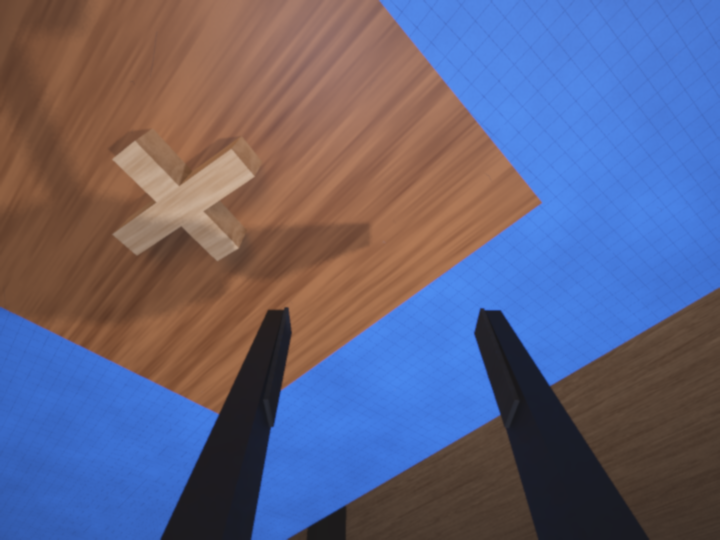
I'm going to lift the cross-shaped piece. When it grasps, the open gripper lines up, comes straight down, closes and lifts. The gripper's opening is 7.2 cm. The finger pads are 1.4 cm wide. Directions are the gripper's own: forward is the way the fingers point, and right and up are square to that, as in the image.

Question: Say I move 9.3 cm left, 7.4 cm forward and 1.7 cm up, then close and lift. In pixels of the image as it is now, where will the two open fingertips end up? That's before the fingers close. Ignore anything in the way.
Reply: [126, 194] and [266, 194]

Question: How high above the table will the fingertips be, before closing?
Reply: 0.7 cm

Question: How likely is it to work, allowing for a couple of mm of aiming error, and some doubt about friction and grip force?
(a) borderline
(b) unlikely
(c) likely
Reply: c

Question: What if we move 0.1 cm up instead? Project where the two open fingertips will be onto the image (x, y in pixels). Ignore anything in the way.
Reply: [289, 318] and [476, 319]

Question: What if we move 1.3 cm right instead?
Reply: [323, 320] and [509, 320]
